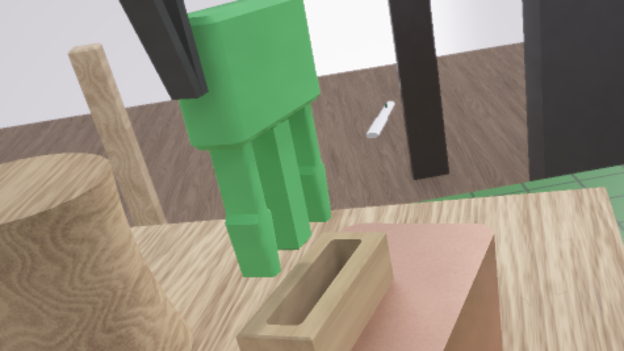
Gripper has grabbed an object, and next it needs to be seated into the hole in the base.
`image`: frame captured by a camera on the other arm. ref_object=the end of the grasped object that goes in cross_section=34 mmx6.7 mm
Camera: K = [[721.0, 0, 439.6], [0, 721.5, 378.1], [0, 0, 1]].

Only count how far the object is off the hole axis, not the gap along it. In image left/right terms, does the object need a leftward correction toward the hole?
No
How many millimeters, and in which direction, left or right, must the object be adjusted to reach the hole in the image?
4 mm, right
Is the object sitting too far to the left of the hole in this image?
Yes
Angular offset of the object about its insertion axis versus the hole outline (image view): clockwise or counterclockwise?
counterclockwise
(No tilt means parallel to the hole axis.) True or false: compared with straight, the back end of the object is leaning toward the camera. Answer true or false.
false
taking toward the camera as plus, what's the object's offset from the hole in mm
-3 mm
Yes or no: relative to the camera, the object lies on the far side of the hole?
Yes
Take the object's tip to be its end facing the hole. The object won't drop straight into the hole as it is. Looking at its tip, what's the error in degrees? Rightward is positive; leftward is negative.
-1.9°
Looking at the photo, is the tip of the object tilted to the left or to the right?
To the left.
